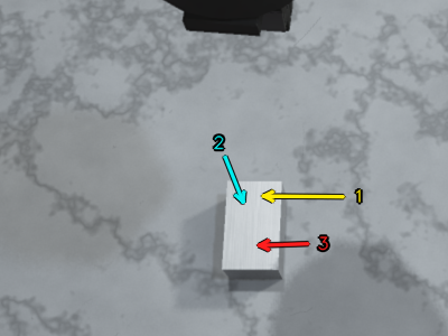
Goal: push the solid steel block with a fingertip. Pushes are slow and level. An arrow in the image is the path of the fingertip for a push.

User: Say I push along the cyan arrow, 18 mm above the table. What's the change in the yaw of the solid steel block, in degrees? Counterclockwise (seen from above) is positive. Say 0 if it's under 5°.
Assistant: 0
